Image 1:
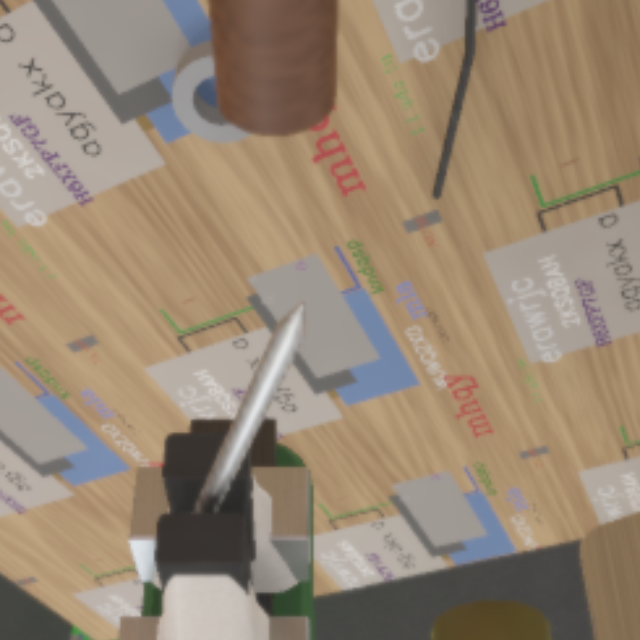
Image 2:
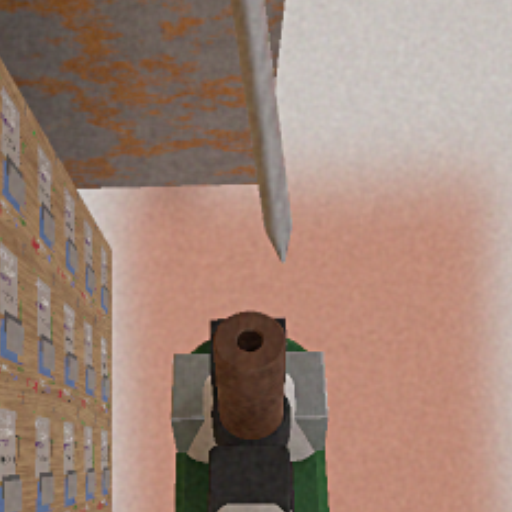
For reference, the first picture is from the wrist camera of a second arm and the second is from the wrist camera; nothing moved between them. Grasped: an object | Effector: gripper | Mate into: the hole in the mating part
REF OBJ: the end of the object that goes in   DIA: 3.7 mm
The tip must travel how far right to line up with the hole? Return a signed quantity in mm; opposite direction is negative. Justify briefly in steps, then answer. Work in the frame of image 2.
Tip at x=283, y=261, hole at x=249, y=339
Gap along the axis ≈ 22.8 mm
Pushed straight in, it lands at x=280, y=352
Its miss has a component of 30.7 px right
Scale that way ≈ 6.33 px/mm
Offset = 30.7 / 6.33 = 4.8 mm
Answer: -4.8
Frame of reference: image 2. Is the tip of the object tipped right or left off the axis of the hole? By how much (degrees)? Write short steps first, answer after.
Tip at x=283, y=261
30 mm back along its center line: x=253, y=45
If it were straight, that would be at x=288, y=85
The difference has a component of 35.0 px left
At about 9.16 px/mm, that's 35.0 / 9.16 = 3.8 mm
Its back end leans asin(3.8 / 30) = 7° that way, so its tip points right
Answer: Right, 7 deg
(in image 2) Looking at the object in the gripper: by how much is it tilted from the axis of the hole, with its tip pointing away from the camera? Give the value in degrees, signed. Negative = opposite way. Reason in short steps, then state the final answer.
If it were straight, the object would be seen about 38° from end-on
It's seen about 55° from end-on
Its back end leans 55 - 38 = 17° away from the camera, so its tip points towards the camera
Answer: -17
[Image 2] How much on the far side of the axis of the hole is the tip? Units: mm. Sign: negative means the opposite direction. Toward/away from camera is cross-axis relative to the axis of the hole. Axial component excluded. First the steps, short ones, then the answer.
Image 2: tip at x=283, y=261, hole at x=249, y=339
Image 1: tip at x=303, y=303, hole at x=276, y=101
Let g be the gap along the axis, d the offset away from image 2's camera, and s the offset to the right in image 2
s ≈ 4.9 mm
In image 2 it looks 10.4 mm out along the axis: 0.55 g + 0.84 d - 0.03 s = 10.4
In image 1 it looks 21.5 mm out along the axis: 0.82 g - 0.01 d + 0.58 s = 21.5
Solving: g = 22.7 mm, d = -2.3 mm
Answer: -2.3
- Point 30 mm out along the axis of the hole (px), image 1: x=284, y=316
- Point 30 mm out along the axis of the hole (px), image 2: x=246, y=213
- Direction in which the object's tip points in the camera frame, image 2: [0.16, 0.77, 0.62]
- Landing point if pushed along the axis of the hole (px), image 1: x=301, y=132
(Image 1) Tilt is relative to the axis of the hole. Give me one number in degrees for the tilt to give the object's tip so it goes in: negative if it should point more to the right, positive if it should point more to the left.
+17°
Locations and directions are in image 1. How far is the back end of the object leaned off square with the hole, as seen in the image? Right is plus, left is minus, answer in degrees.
-17°
